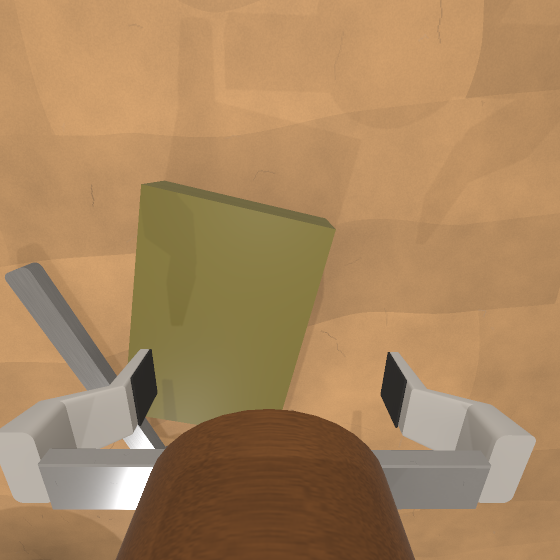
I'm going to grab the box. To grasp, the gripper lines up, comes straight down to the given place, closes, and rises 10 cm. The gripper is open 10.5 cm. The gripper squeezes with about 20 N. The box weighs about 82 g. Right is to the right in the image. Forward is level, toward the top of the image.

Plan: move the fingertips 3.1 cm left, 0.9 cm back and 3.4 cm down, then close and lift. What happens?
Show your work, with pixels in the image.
Open fingertips: [124, 347] and [309, 350]
Their height above the table: 1.6 cm
Way in: clear.
The fingers overlap it by 1.4 cm from their tips.
Width at the pads: 9.2 cm
Once gripped, the pads press on it about 10° from head-on.
Weight: about 82 g
Center of mass: [223, 317], 2.0 cm horizontally from the middle of where it's gripped
The pads can hold that.
Answer: It's held firmly, and lifts cleanly.
